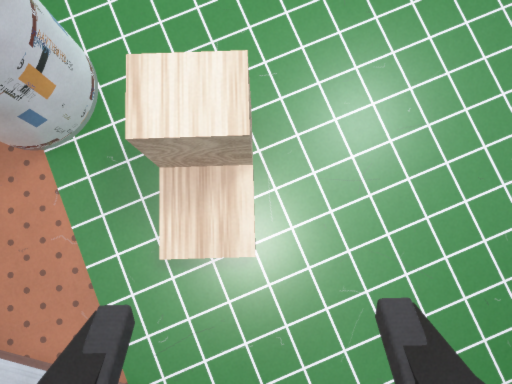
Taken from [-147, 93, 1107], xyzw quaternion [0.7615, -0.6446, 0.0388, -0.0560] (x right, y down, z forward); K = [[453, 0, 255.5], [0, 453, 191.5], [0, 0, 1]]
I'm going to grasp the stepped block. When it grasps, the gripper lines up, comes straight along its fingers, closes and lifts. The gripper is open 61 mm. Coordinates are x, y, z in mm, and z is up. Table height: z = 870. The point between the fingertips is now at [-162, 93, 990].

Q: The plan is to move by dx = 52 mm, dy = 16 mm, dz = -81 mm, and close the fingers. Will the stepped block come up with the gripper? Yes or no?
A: No
